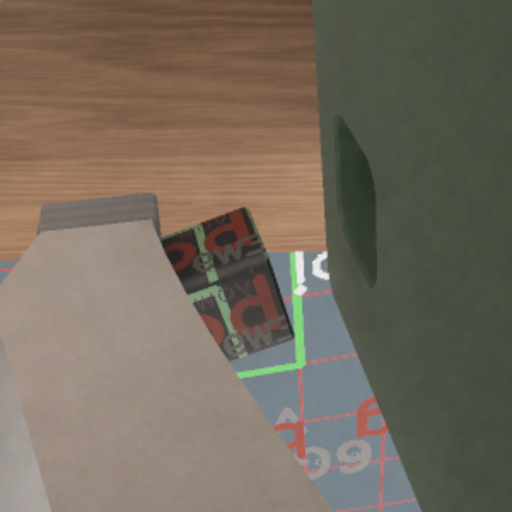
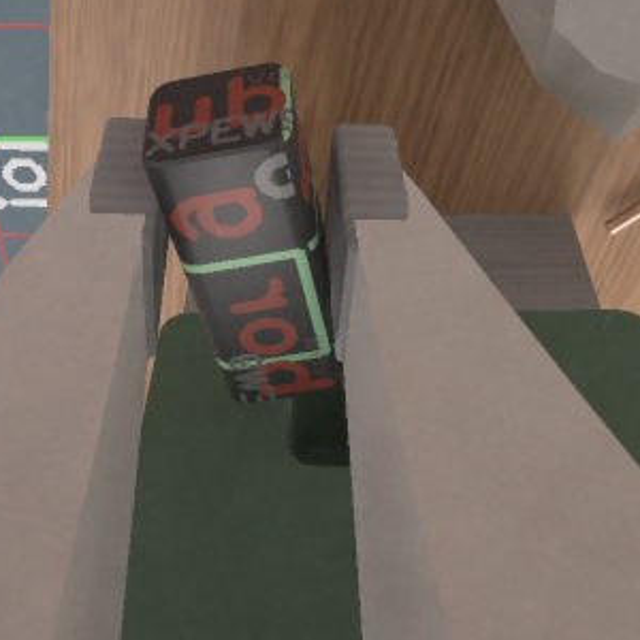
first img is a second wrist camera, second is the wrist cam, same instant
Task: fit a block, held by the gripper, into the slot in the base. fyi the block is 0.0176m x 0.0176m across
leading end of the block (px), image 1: (271, 271)
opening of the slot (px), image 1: (354, 200)
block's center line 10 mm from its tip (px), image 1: (211, 292)
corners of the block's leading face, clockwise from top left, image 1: (246, 202), (269, 257), (297, 342), (273, 282)
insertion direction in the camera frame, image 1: [0.98, -0.19, -0.08]
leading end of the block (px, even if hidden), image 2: (289, 350)
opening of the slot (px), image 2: (354, 407)
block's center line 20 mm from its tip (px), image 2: (259, 253)
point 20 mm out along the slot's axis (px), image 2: (354, 315)
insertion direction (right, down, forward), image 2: [0.04, 0.79, 0.61]
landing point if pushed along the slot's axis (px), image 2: (292, 410)
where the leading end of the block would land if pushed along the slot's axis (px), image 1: (356, 254)
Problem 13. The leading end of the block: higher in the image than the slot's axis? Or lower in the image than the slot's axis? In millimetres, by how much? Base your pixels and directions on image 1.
8.0 mm lower
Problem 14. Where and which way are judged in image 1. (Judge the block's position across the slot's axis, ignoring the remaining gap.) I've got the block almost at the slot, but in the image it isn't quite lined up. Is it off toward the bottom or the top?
bottom
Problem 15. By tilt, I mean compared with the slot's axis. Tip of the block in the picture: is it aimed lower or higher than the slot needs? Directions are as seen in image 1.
higher
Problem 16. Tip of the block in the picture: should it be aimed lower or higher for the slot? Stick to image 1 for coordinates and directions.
lower
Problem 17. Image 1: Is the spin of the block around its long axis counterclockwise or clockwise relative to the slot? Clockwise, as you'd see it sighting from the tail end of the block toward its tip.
counterclockwise
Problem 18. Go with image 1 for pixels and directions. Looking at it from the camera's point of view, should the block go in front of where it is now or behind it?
front
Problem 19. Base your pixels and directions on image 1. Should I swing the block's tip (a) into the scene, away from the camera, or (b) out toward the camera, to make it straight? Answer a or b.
a
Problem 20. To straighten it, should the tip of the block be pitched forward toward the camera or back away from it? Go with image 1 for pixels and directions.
The tip should be pitched back away from the camera.
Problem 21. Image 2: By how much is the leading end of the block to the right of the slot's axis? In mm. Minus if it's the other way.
-9.6
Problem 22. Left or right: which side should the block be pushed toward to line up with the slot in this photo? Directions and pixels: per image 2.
right
